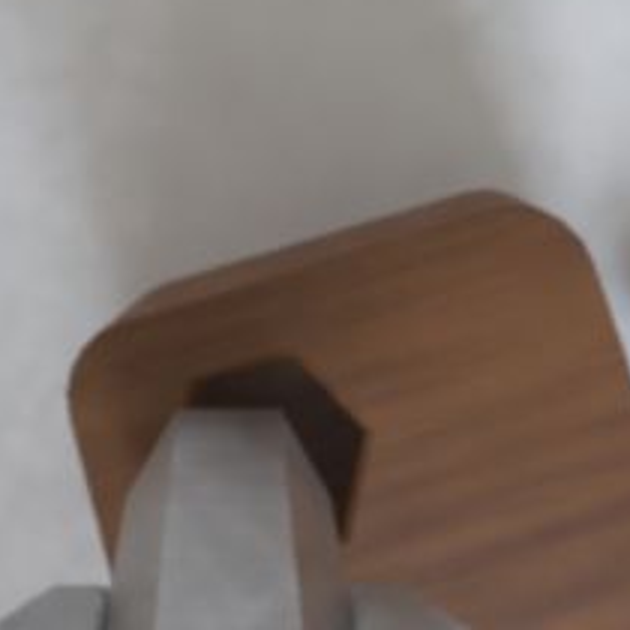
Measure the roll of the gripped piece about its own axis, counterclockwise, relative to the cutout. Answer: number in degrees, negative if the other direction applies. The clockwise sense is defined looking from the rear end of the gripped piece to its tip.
-17.3
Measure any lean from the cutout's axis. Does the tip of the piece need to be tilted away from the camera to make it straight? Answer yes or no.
yes
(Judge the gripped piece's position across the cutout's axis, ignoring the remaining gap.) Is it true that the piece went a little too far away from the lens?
Yes
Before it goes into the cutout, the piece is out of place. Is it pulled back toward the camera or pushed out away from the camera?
Pushed out
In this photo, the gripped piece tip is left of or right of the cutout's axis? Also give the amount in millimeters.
3 mm left
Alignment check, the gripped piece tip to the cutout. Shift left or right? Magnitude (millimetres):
3 mm right
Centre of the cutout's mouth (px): [268, 459]
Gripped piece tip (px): [228, 497]
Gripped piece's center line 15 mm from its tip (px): [228, 567]
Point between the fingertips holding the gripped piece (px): [228, 613]
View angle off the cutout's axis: 14.8 deg
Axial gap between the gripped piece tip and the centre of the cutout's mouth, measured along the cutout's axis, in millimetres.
Unclear from nearly end-on: probably 0 to 15 mm. A side view would help.
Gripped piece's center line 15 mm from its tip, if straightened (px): [212, 542]
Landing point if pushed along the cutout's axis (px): [231, 486]
